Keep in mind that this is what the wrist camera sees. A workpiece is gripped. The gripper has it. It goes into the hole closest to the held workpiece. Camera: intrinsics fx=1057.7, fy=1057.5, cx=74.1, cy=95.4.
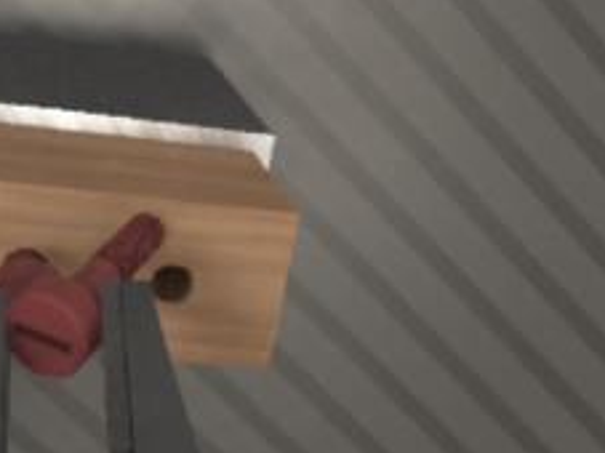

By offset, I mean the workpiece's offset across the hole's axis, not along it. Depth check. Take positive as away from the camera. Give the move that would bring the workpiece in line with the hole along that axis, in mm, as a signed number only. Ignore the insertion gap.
+8.5

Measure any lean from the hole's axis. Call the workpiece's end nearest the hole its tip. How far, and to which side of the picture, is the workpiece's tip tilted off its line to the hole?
28° to the right

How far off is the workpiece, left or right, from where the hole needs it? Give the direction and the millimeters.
0.7 mm left

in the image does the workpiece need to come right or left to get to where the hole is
right
